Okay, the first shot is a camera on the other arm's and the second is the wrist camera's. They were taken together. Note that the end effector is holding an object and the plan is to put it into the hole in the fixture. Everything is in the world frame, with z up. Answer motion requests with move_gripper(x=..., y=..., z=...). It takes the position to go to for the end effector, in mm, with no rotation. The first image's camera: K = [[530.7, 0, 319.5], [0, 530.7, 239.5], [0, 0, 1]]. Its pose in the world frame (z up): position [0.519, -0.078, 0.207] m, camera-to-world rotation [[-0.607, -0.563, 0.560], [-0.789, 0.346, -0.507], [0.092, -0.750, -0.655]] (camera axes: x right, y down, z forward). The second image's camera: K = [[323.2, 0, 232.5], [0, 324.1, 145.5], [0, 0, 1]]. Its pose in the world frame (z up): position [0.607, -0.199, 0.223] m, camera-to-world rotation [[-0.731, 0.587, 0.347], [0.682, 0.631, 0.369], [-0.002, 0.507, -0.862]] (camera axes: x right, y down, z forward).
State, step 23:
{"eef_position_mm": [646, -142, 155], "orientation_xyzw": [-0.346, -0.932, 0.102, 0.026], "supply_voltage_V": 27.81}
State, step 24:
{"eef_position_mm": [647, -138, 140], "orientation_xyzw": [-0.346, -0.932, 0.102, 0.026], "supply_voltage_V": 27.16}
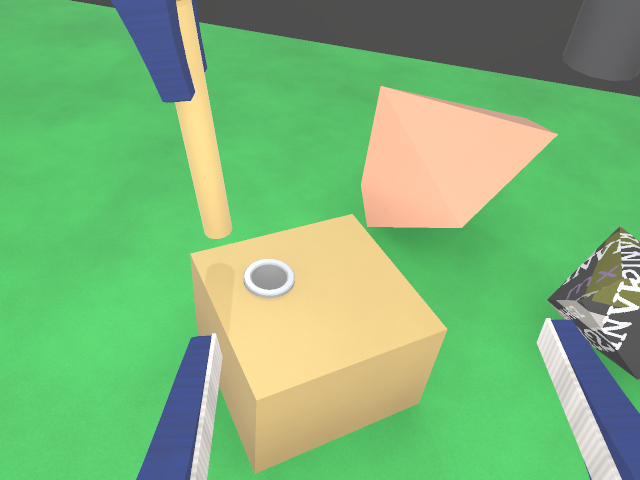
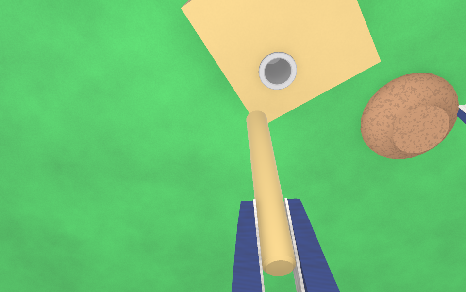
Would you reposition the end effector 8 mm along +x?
move_gripper(x=655, y=-138, z=140)

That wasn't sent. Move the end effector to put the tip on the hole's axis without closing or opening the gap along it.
move_gripper(x=627, y=-146, z=140)
